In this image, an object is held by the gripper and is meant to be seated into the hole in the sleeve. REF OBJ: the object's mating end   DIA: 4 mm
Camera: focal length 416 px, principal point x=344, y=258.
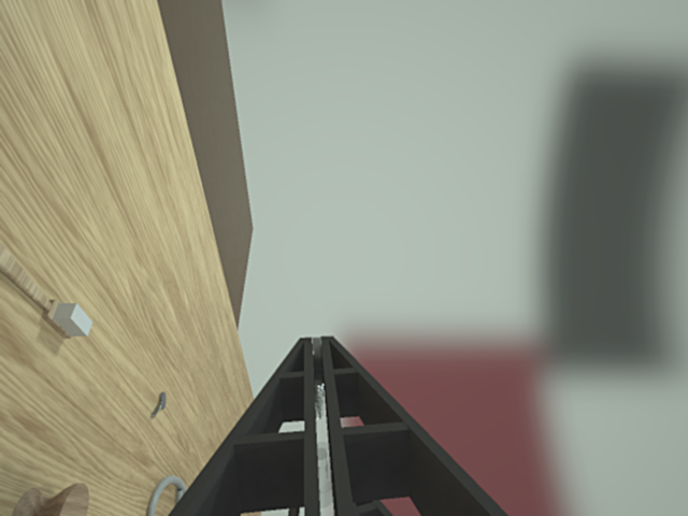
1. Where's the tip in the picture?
x=317, y=415
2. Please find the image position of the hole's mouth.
x=320, y=453
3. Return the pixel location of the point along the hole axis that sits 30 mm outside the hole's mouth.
x=318, y=391
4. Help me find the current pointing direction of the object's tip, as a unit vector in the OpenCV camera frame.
[-0.03, 0.87, 0.49]
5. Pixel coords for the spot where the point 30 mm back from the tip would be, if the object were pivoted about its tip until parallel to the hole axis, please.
x=315, y=347
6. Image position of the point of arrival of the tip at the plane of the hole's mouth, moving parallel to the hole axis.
x=318, y=440
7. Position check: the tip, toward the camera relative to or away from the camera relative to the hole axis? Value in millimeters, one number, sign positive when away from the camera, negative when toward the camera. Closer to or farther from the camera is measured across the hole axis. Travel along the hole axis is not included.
5.1
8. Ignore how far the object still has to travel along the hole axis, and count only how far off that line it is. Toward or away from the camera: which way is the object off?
Away from the camera
